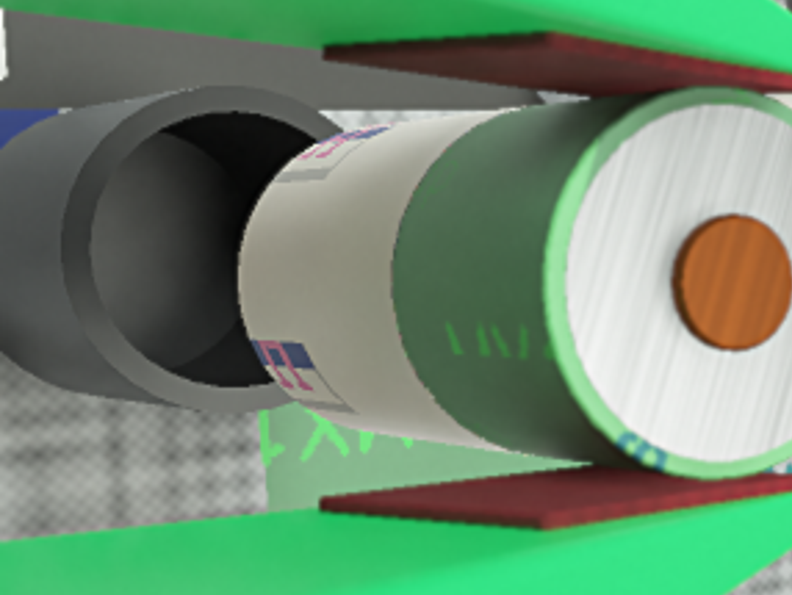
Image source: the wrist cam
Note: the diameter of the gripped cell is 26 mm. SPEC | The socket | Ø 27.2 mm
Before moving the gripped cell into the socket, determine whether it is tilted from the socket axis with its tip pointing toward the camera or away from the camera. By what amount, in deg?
Away, 1°
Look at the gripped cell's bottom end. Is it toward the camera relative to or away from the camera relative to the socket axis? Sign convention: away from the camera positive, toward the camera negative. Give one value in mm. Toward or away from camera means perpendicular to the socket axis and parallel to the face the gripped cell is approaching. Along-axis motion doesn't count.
-1.6
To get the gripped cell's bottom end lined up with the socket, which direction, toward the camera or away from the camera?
Away
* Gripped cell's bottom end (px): (395, 279)
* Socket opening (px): (239, 249)
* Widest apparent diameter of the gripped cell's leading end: 307 px
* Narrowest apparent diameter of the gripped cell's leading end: 299 px
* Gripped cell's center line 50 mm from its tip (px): (728, 282)
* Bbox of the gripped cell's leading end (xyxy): [236, 125, 536, 431]
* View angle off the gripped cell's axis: 24°
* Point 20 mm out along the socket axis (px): (326, 248)
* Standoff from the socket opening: 37.2 mm
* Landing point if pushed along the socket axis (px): (223, 277)
